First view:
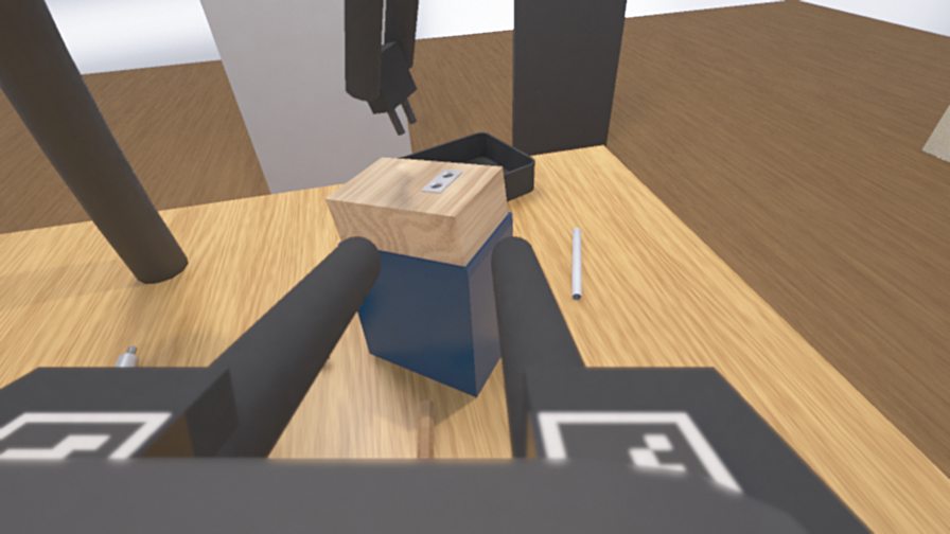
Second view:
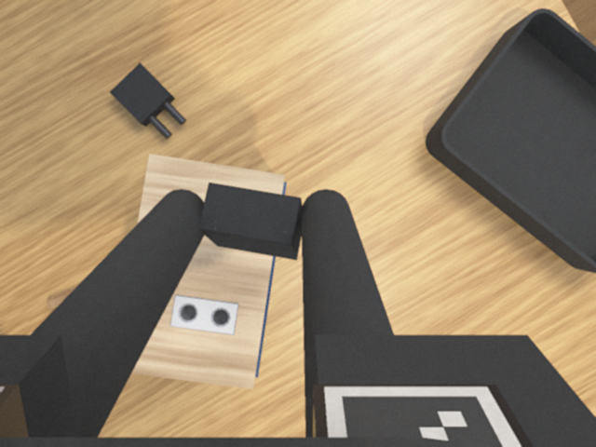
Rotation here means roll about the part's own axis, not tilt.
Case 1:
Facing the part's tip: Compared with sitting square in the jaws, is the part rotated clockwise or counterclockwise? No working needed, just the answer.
counterclockwise
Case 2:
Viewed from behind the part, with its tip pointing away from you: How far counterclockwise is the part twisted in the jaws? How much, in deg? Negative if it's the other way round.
-11
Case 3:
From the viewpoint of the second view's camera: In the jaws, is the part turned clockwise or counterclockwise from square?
clockwise
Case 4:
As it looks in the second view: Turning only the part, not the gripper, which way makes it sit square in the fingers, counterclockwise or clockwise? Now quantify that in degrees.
counterclockwise, 11°
